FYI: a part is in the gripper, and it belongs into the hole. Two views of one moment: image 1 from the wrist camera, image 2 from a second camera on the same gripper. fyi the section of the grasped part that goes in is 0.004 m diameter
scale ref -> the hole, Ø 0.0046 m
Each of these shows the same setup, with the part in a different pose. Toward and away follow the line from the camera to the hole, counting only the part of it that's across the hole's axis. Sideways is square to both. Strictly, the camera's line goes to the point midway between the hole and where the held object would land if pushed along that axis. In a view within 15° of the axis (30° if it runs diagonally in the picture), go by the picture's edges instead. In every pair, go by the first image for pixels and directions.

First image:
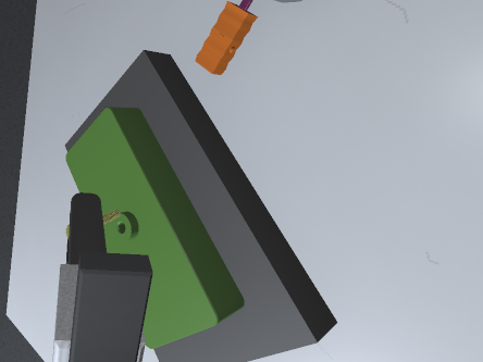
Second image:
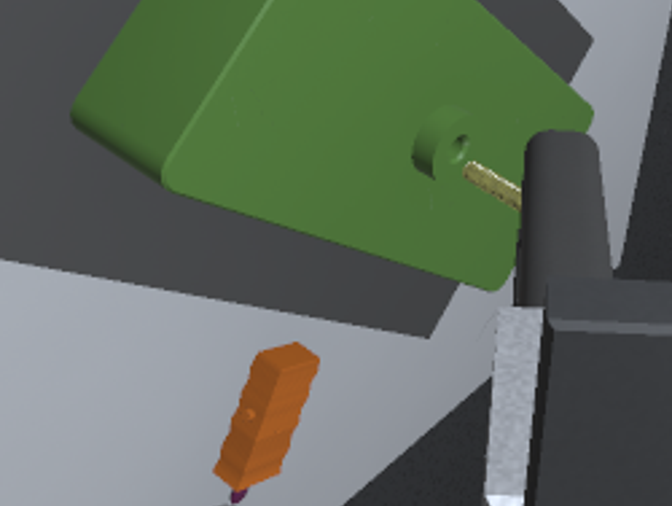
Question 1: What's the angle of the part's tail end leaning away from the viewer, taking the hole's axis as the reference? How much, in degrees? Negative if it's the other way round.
-5

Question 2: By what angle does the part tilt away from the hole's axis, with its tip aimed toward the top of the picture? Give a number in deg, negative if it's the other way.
9

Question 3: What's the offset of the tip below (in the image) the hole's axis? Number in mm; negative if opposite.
-7

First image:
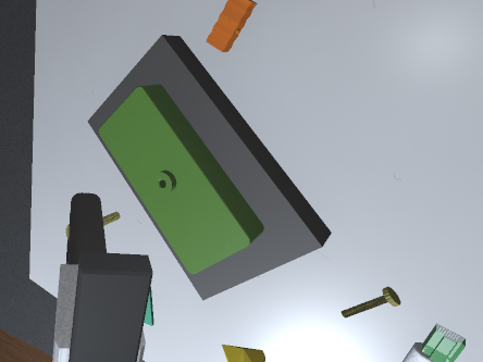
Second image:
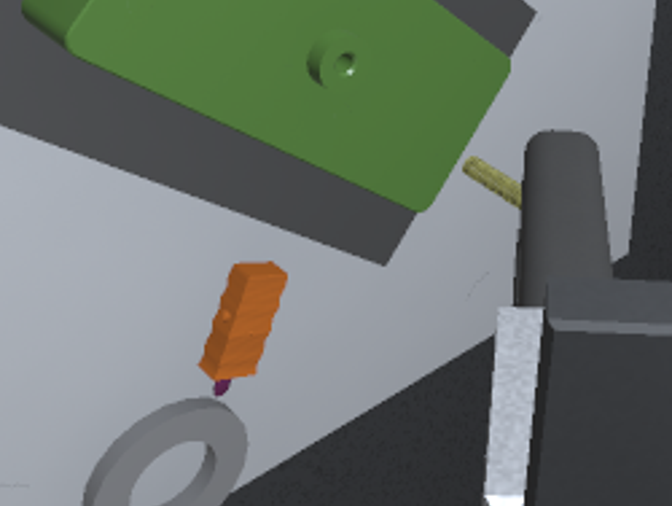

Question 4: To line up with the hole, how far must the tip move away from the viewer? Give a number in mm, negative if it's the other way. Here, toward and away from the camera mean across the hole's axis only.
6

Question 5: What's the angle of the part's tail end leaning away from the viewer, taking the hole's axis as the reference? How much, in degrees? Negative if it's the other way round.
-2

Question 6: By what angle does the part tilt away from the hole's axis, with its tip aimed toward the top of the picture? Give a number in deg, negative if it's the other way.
-2

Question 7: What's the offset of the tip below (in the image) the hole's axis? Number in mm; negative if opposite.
5
